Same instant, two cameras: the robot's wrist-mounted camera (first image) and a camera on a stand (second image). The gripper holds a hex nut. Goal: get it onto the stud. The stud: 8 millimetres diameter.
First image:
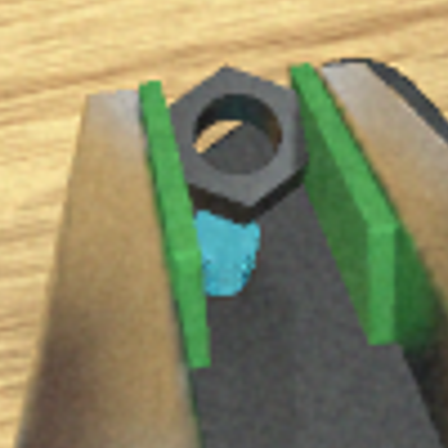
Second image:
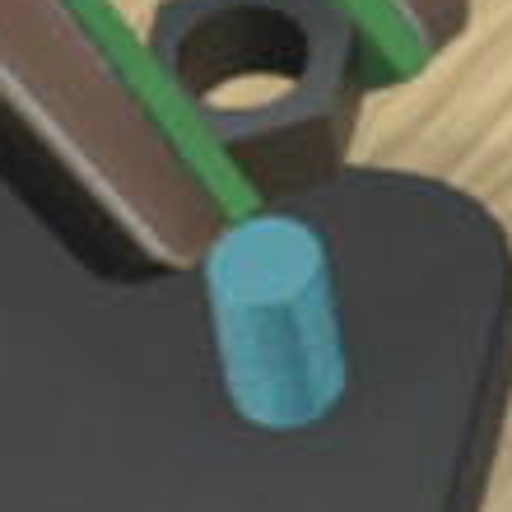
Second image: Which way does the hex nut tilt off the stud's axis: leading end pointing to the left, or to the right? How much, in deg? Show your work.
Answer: Leading end at (256, 126)
10 mm back along its center line: (236, 22)
If it were straight, that would be at (237, 21)
The difference has a component of 0.5 px to the left
At about 16.13 px/mm, that's 0.5 / 16.13 = 0.0 mm
Its top leans asin(0.0 / 10) = 0° that way
So: 0°
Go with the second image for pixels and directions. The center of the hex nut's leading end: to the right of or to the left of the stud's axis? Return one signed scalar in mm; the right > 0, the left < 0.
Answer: +1.0
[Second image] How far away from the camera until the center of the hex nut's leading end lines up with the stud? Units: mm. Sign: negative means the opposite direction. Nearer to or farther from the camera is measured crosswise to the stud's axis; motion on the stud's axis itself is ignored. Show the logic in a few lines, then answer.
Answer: The second image: leading end at (256, 126), stud at (264, 260)
The first image: leading end at (234, 159), stud at (224, 233)
Let g be the gap along the axis, d the offset away from the second image's camera, and s the offset to the right in the second image
s ≈ 1.0 mm
In the second image it looks 8.4 mm out along the axis: 0.64 g + 0.77 d = 8.4
In the first image it looks 7.5 mm out along the axis: 0.31 g - 0.88 d + 0.36 s = 7.5
Solving: g = 16.1 mm, d = -2.5 mm
So: +2.5
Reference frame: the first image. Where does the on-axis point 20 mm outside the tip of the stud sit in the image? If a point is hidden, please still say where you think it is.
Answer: (233, 169)
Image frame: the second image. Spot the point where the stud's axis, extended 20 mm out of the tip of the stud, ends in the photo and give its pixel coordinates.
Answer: (227, 60)
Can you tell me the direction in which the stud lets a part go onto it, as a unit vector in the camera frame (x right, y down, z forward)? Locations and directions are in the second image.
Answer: [0.04, 0.59, 0.81]
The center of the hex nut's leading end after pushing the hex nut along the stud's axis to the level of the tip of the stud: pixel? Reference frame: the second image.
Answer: (285, 285)
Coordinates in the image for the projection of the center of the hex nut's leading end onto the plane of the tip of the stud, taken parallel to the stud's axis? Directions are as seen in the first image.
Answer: (226, 211)
